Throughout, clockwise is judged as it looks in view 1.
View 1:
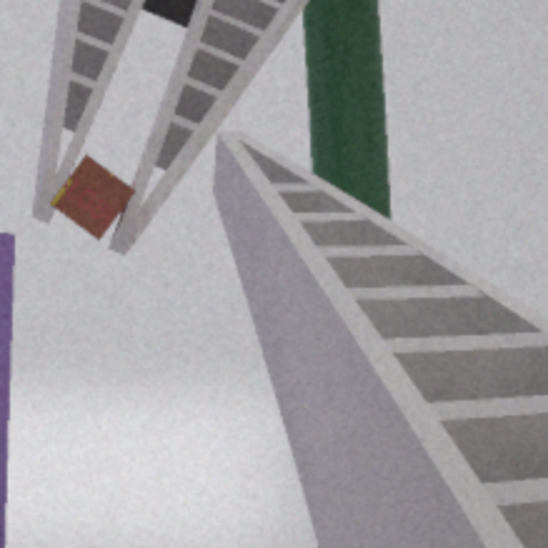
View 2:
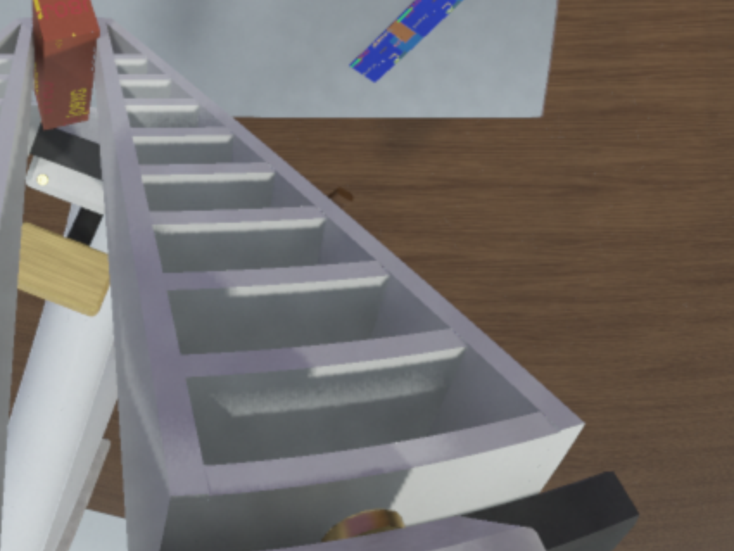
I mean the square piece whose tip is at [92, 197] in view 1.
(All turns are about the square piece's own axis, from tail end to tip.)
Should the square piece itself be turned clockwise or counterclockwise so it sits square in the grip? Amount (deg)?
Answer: 14 degrees counterclockwise
